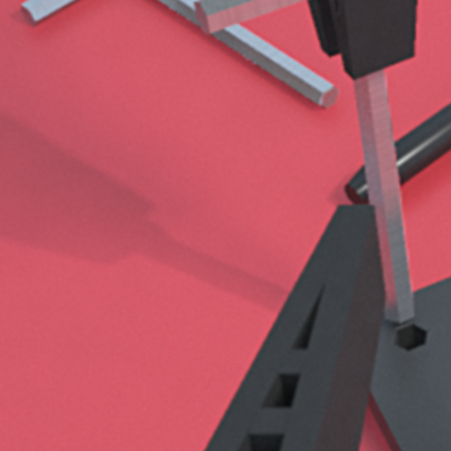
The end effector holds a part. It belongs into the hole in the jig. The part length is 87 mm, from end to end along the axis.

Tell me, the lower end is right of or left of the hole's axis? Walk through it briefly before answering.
Lower end at (400, 313), hole at (410, 336)
Gap along the axis ≈ 2.0 mm
Pushed straight in, it lands at (401, 319)
Its miss has a component of 7.0 px left
Scale that way ≈ 4.9 px/mm
Offset = 7.0 / 4.9 = 1.4 mm
Answer: left

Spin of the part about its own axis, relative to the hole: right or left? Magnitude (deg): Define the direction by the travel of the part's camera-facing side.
right, 7 deg

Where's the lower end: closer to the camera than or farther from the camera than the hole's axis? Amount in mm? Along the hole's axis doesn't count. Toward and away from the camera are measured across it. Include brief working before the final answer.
Lower end at (400, 313), hole at (410, 336)
Gap along the axis ≈ 2.0 mm
Pushed straight in, it lands at (401, 319)
Its miss has a component of 17.6 px farther from the camera
Scale that way ≈ 3.78 px/mm
Offset = 17.6 / 3.78 = 4.7 mm
Answer: farther, 4.7 mm

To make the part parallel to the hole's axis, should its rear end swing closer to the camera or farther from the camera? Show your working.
Lower end at (400, 313)
50 mm back along its center line: (374, 116)
If it were straight, that would be at (377, 141)
The difference has a component of 27.5 px farther from the camera
At about 3.64 px/mm, that's 27.5 / 3.64 = 7.6 mm
Its rear end leans asin(7.6 / 50) = 9° that way, so its lower end points closer to the camera
Answer: closer
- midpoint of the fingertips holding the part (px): (367, 53)
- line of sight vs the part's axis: 49 deg
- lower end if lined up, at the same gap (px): (409, 329)
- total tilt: 9 deg
